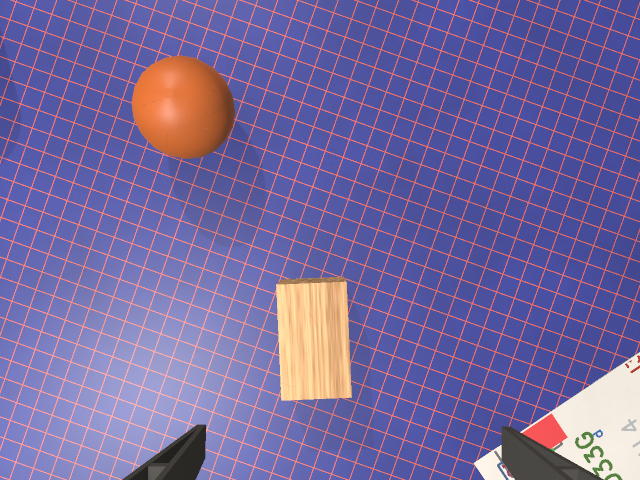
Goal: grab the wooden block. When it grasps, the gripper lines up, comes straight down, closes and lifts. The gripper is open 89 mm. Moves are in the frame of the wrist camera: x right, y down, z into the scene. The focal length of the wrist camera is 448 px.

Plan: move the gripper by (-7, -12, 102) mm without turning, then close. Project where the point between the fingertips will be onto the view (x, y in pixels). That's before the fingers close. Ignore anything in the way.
(326, 331)

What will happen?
It's held firmly, and lifts cleanly.
